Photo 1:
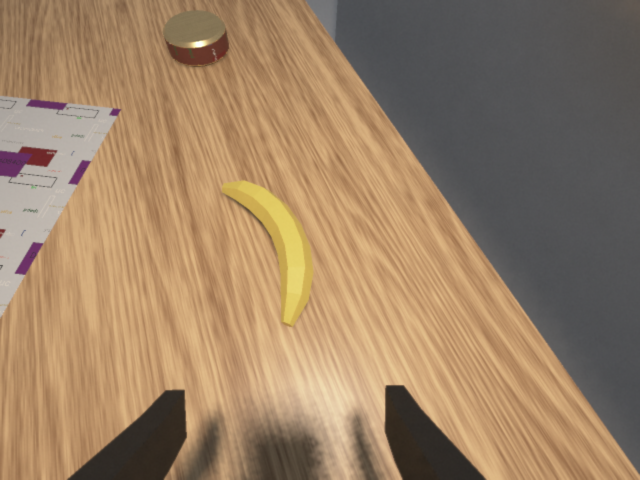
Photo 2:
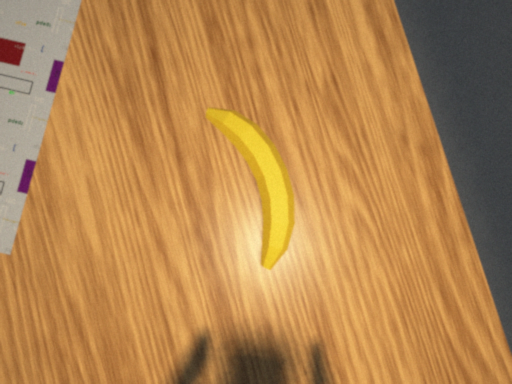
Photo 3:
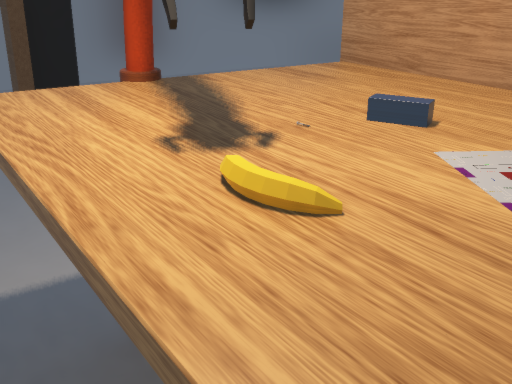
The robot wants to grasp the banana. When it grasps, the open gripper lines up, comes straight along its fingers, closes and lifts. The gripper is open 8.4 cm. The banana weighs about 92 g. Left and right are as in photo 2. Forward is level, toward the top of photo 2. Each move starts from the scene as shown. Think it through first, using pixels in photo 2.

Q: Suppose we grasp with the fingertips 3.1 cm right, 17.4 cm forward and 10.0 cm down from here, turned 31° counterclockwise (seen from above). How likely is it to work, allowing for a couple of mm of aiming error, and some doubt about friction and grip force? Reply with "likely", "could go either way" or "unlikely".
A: Open fingertips: [263, 189] and [351, 146]
Their height above the table: 5.4 cm
Way in: clear.
Between the pads: nothing. They close 2.4 cm short of it.
Answer: unlikely

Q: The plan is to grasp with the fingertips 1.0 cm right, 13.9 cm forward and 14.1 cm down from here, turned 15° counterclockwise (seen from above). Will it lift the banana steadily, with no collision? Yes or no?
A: Open fingertips: [237, 215] and [321, 201]
Their height above the table: 1.3 cm
Way in: clear.
The fingers overlap it by 2.3 cm from their tips.
Width at the pads: 3.2 cm
Once gripped, the pads press on it about 10° from head-on.
Weight: about 92 g
Center of mass: [263, 177]
The pads can hold that.
Answer: Yes

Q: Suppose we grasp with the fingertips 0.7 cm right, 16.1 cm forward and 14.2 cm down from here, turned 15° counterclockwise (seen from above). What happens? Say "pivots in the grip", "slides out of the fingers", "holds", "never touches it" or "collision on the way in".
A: Open fingertips: [234, 193] and [317, 178]
Their height above the table: 1.2 cm
Way in: clear.
The fingers overlap it by 2.7 cm from their tips.
Width at the pads: 3.3 cm
Once gripped, the pads press on it about 5° from head-on.
Weight: about 92 g
Center of mass: [263, 177]
The pads can hold that.
Answer: holds

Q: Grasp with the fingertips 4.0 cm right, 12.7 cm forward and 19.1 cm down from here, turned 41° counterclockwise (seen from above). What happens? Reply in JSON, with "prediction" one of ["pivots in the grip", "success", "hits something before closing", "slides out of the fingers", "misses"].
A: Open fingertips: [272, 240] and [330, 196]
Their height above the table: -3.7 cm
Way in: a finger hits the table at [297, 274].
Answer: {"prediction": "hits something before closing"}
